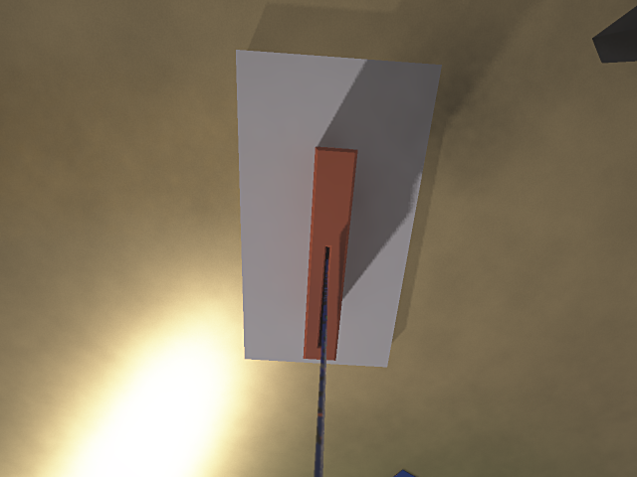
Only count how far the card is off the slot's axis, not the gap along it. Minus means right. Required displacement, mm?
1.0 mm
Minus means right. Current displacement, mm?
-1.0 mm
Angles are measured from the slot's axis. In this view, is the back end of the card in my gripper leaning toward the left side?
Yes
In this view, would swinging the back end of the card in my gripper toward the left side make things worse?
Yes
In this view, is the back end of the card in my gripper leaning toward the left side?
Yes
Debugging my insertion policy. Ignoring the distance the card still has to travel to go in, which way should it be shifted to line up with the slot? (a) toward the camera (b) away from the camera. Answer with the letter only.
a
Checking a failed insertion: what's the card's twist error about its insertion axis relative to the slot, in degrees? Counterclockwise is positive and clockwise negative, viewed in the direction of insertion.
3°
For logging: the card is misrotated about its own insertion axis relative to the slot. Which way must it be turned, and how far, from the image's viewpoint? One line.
clockwise 3 degrees
